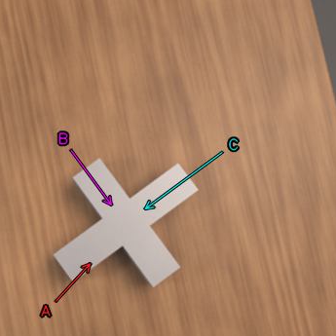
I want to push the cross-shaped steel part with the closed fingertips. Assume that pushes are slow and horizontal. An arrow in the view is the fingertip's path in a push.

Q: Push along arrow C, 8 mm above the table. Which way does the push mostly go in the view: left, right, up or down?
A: left

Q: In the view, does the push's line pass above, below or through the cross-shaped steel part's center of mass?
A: Through it

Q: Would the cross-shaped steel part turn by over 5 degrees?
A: No
